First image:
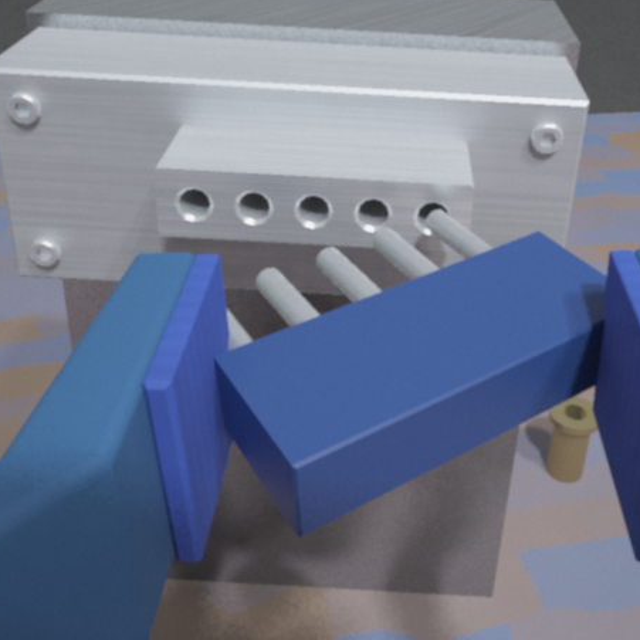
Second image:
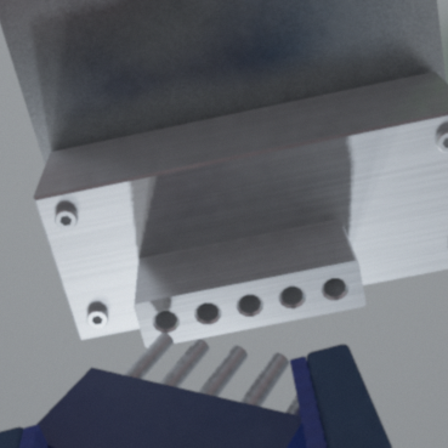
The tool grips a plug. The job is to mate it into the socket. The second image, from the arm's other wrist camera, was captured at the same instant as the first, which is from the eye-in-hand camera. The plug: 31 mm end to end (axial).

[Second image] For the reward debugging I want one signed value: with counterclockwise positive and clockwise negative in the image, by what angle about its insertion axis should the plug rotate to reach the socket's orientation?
-4.5°

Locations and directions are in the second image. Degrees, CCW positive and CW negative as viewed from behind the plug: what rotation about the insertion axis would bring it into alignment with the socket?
-4.5°

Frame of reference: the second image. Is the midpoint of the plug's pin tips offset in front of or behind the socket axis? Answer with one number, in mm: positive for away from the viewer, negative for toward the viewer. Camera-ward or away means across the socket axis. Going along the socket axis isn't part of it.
0.3

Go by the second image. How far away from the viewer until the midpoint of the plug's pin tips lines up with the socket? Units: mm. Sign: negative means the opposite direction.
-0.3

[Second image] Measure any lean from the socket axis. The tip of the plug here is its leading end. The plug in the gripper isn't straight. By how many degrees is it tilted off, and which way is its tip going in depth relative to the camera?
1.7°, tip toward the camera

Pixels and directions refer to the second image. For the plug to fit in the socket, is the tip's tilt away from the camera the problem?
No

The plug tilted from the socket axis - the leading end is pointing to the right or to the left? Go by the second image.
right

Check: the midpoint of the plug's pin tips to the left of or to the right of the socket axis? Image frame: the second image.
left
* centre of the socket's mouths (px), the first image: (313, 211)
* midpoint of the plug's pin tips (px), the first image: (327, 258)
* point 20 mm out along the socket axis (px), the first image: (296, 292)
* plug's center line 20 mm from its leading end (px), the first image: (421, 348)
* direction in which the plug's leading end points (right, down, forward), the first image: [-0.54, -0.43, 0.72]
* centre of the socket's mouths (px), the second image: (250, 305)
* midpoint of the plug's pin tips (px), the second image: (239, 353)
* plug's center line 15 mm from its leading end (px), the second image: (192, 415)
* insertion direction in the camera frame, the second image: [-0.01, -0.33, 0.94]
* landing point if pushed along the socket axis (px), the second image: (234, 308)
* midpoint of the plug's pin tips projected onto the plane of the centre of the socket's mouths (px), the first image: (334, 212)

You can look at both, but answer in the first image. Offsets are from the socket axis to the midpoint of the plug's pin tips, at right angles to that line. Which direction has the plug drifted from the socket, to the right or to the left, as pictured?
It has drifted to the right.
